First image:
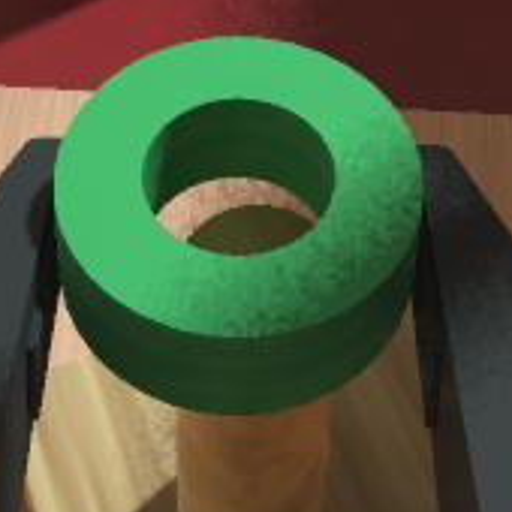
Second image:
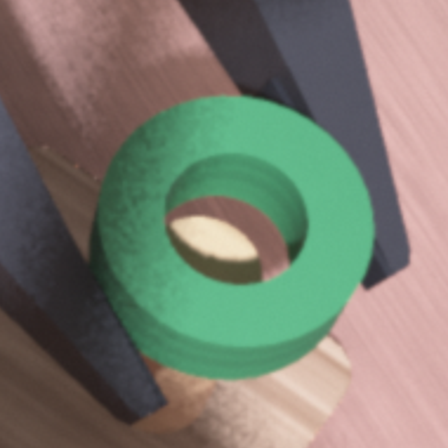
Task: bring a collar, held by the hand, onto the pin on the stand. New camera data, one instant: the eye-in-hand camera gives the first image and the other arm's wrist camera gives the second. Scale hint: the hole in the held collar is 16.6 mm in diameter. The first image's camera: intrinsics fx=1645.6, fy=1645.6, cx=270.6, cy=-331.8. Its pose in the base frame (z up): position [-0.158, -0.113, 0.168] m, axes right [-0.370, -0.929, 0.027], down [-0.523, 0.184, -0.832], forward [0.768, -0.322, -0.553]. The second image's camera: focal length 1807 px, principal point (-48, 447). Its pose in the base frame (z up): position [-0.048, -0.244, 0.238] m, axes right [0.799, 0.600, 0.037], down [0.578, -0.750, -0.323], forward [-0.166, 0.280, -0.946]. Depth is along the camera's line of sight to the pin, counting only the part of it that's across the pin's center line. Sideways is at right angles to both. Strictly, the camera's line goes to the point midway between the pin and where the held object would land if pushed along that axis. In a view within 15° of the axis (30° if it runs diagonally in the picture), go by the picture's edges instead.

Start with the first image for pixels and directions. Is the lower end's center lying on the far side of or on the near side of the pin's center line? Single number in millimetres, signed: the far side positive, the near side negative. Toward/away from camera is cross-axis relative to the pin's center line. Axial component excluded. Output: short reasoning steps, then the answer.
The first image: lower end at (236, 253), pin at (258, 272)
The second image: lower end at (219, 258), pin at (201, 273)
Let g be the gap along the axis, d the offset away from the first image's camera, and s the offset to the right in the first image
s ≈ -2.0 mm
In the first image it looks 1.6 mm out along the axis: 0.59 g + 0.81 d + 0.01 s = 1.6
In the second image it looks 2.4 mm out along the axis: 0.44 g - 0.54 d - 0.72 s = 2.4
Solving: g = 2.4 mm, d = 0.2 mm
So: 0.2
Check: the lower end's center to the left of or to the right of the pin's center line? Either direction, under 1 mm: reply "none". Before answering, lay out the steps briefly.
Lower end at (236, 253), pin at (258, 272)
Gap along the axis ≈ 2.4 mm
Pushed straight on, it lands at (236, 270)
Its miss has a component of 22.3 px left
Scale that way ≈ 11.18 px/mm
Offset = 22.3 / 11.18 = 2.0 mm
So: left
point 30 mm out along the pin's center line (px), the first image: (267, 35)
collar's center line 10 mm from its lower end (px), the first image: (238, 178)
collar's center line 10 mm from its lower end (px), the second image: (234, 221)
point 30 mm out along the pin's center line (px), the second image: (249, 153)
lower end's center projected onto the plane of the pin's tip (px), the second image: (215, 266)
